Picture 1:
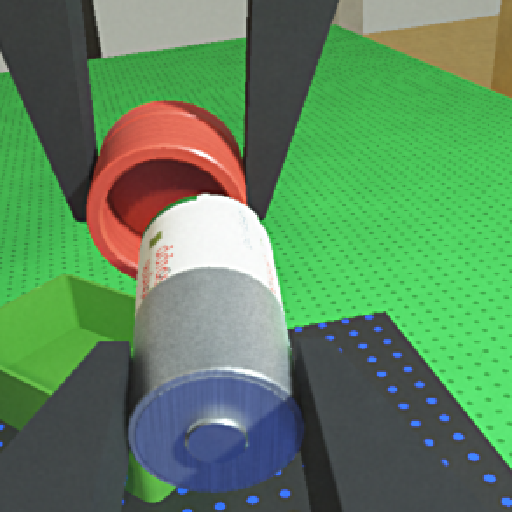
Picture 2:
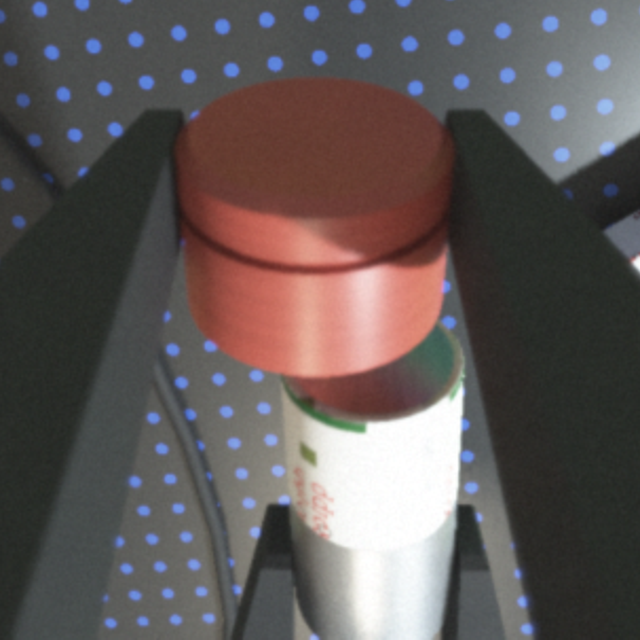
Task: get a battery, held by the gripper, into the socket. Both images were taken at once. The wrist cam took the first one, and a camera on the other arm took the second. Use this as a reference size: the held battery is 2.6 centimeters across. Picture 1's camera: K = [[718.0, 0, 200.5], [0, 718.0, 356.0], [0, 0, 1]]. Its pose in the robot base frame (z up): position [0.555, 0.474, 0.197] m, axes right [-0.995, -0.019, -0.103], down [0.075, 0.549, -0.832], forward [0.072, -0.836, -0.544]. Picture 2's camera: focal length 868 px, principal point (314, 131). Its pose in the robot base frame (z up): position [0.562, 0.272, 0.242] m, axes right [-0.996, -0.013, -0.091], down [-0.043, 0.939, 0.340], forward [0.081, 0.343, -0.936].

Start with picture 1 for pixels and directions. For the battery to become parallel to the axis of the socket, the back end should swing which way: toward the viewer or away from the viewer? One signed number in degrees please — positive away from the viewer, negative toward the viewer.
1.3
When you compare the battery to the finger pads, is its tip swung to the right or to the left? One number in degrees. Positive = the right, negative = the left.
-2.0
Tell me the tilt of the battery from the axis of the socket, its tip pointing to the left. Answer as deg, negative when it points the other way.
1.9
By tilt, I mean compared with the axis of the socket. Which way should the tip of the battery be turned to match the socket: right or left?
Right
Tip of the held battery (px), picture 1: (204, 253)
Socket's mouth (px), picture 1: (167, 221)
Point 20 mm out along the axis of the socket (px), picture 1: (162, 276)
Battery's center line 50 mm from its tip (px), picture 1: (216, 437)
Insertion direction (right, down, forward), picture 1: [0.00, -0.66, 0.75]
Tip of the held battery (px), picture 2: (370, 353)
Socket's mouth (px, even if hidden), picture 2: (314, 287)
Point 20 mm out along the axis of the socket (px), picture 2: (314, 397)
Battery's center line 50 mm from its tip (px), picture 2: (372, 585)
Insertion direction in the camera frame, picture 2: [0.00, -0.88, -0.47]
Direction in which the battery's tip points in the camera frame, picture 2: [-0.03, -0.89, -0.45]
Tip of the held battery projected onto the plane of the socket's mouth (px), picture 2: (373, 286)
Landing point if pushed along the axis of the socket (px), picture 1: (204, 222)
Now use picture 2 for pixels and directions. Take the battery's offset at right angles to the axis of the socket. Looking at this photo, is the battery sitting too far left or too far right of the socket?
It's sitting too far right.
